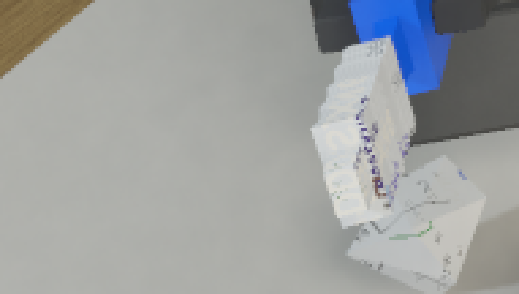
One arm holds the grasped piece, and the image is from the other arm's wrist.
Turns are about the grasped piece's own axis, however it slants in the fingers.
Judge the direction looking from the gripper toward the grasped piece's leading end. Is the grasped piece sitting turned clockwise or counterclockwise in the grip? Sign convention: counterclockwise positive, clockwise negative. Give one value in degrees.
-5.5
